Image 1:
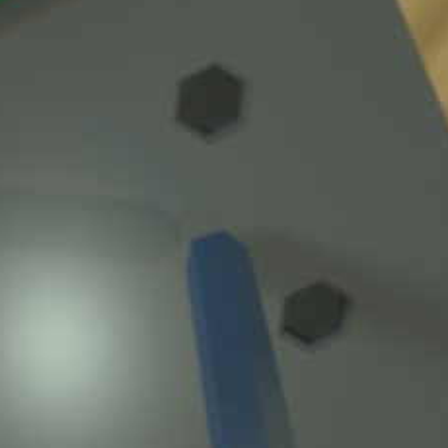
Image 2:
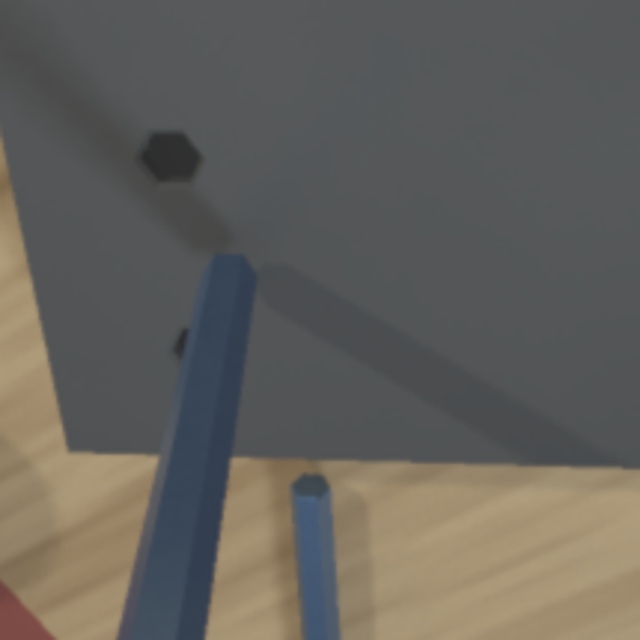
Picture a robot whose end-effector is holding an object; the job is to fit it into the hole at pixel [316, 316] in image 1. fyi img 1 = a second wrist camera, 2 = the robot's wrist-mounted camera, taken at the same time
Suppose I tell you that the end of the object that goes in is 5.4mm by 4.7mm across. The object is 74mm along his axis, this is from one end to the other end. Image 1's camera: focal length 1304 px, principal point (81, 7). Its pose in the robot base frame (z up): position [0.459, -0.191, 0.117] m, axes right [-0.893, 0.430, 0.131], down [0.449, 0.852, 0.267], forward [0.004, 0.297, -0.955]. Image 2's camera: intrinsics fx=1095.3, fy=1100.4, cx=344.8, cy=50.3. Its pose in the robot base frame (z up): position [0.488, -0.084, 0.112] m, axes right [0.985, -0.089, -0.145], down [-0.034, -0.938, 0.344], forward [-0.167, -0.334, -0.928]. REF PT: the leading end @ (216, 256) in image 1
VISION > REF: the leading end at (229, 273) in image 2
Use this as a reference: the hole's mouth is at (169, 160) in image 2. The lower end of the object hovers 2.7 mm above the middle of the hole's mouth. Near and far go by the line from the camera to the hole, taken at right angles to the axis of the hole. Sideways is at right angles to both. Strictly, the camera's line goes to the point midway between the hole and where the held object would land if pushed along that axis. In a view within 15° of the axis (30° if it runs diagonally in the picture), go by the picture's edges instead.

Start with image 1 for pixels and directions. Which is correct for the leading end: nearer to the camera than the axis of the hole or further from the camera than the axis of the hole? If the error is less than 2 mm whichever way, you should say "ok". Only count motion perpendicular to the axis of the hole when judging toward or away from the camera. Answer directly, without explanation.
Nearer

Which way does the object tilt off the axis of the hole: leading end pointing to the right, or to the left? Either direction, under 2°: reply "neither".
Right

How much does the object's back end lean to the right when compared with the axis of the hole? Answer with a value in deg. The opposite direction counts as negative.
-8
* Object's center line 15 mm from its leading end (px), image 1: (237, 366)
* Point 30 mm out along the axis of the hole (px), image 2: (45, 345)
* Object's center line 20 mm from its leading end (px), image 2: (204, 406)
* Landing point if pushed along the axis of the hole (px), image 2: (236, 259)
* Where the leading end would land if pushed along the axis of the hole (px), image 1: (209, 242)

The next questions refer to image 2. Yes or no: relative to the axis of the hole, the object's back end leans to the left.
No

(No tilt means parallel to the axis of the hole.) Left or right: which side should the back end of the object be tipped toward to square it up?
Left
